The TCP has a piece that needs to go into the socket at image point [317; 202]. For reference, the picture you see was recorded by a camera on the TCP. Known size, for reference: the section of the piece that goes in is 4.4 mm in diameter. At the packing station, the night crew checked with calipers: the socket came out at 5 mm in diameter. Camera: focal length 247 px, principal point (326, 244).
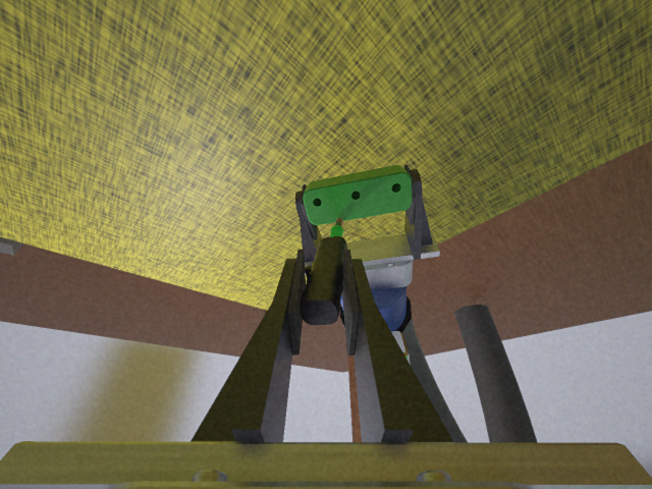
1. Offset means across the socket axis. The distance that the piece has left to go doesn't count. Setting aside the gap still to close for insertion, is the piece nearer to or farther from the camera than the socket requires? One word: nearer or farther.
farther
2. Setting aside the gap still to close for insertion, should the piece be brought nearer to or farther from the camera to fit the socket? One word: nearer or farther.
nearer
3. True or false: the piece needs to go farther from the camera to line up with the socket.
False
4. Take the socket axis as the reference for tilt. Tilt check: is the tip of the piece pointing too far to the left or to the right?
right
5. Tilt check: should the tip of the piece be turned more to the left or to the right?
left
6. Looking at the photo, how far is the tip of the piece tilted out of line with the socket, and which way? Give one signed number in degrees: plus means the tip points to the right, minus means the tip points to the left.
5°
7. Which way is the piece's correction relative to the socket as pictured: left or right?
Left
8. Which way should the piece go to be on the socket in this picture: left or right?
left
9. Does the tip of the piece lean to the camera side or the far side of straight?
It leans to the far side, by 2°.
